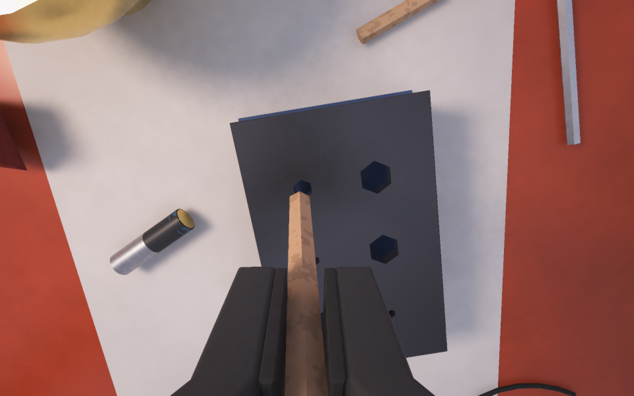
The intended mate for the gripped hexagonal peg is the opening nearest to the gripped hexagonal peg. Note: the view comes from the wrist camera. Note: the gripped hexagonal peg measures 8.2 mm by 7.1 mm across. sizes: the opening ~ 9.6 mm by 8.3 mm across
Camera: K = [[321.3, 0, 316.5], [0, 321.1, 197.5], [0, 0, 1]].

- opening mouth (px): (302, 189)
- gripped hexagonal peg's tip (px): (299, 201)
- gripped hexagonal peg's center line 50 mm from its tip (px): (303, 303)
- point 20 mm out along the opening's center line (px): (302, 200)
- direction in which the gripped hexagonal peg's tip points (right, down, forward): [-0.06, -0.46, 0.89]
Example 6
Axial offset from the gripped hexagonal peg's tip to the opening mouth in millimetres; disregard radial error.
Unclear from nearly end-on: roughly 23 to 39 mm. A look from the side would help.
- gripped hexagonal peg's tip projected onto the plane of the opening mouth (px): (301, 181)
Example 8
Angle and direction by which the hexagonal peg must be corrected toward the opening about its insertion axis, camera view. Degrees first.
9° counterclockwise
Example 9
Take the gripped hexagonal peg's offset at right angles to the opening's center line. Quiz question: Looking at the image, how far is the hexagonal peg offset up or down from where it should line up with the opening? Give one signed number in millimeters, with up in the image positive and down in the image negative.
+3.8 mm
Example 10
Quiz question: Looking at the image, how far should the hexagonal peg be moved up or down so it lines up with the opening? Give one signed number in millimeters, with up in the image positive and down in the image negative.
-3.8 mm
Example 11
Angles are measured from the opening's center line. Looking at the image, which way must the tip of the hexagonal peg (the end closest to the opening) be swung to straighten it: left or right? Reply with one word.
right
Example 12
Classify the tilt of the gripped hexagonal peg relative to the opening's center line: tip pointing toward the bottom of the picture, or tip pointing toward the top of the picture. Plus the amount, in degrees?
up, 13°
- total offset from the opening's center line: 3.8 mm
